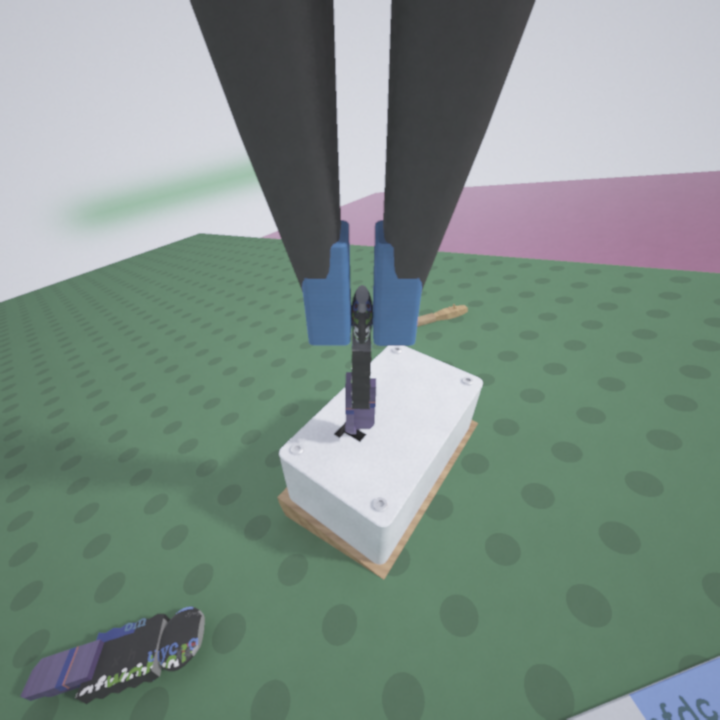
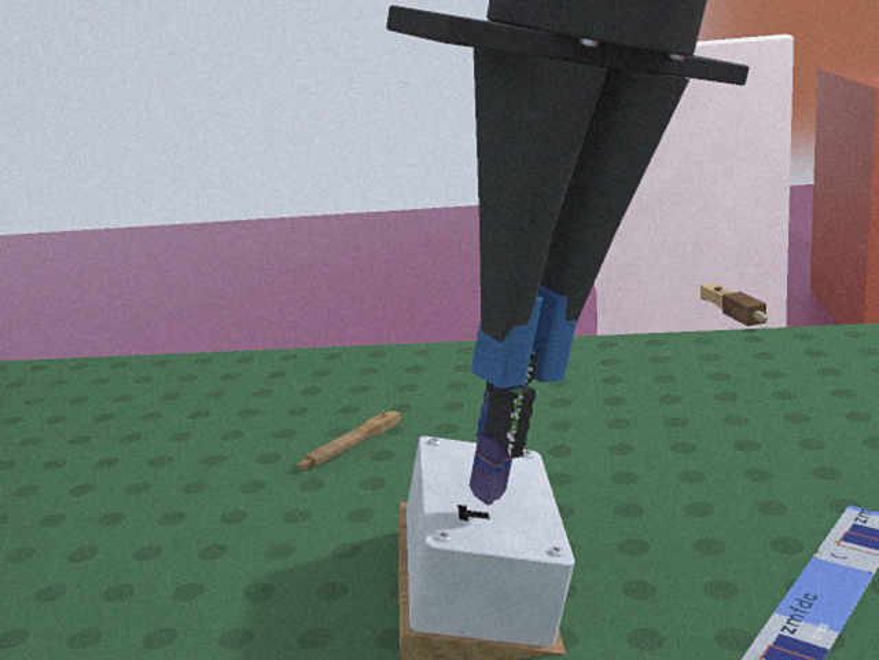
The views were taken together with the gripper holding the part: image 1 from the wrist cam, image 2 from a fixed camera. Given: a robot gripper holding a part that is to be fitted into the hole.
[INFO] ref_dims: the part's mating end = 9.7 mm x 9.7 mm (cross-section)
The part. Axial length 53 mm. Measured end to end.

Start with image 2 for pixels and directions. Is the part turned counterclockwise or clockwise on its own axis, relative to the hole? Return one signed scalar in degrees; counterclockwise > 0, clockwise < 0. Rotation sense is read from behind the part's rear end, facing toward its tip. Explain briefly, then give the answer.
Across its tip, its midline runs from x=481, y=494 to x=495, y=503
Matched to the hole, that would run from x=487, y=494 to x=489, y=504
So it's rolled about 35° counterclockwise
Answer: 35

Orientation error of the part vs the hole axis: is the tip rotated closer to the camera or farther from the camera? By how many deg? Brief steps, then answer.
Tip at x=488, y=499
30 mm back along its center line: x=506, y=411
If it were straight, that would be at x=506, y=412
The difference has a component of 0.6 px farther from the camera
At about 1.22 px/mm, that's 0.6 / 1.22 = 0.5 mm
Its rear end leans asin(0.5 / 30) = 1° that way, so its tip points closer to the camera
Answer: closer, 1°
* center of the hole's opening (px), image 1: x=352, y=431
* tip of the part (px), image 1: x=360, y=426
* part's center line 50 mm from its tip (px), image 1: x=362, y=302
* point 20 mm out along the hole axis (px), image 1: x=351, y=394
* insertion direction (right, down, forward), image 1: [0.00, 0.75, 0.66]
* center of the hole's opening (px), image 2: x=473, y=514
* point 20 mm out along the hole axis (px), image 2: x=485, y=457
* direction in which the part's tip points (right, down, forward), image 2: [-0.16, 0.94, 0.29]
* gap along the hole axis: 6.0 mm
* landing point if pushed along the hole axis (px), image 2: x=485, y=515
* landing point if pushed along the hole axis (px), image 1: x=360, y=436

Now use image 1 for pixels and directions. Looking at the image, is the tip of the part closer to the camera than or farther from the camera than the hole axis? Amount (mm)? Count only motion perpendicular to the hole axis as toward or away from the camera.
closer, 2.3 mm

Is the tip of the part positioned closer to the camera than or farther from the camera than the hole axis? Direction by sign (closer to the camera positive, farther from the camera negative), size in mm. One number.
2.3
